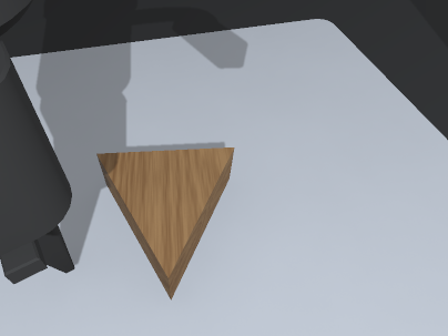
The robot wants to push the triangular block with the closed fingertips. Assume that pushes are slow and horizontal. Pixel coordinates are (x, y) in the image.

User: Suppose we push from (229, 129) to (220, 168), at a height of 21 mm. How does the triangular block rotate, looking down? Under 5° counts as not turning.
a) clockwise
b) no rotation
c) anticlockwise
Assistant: a
